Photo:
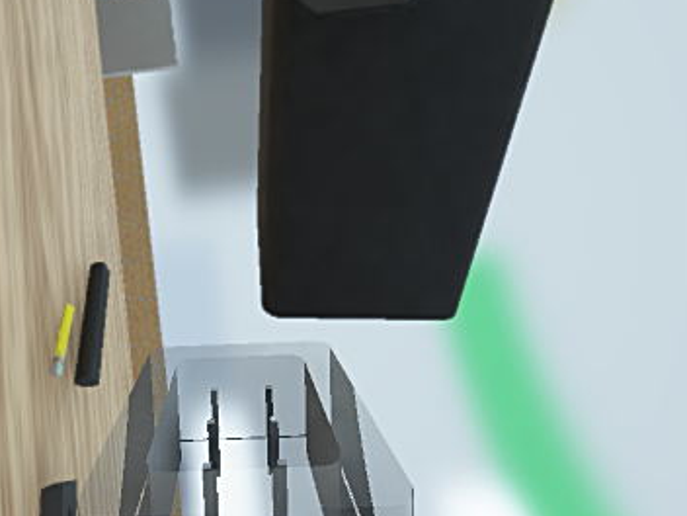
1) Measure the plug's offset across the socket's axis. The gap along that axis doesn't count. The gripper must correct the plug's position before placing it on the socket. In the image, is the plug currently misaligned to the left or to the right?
To the right
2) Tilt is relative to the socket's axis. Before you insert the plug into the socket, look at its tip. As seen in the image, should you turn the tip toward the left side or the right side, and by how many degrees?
The right side, 4 degrees
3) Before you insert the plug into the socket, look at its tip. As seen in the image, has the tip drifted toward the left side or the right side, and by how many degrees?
The left side, 4 degrees
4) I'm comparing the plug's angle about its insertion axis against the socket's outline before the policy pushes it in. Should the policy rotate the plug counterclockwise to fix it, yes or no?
Yes.
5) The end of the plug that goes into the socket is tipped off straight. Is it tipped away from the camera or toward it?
away
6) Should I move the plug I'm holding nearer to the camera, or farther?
I should move it nearer.
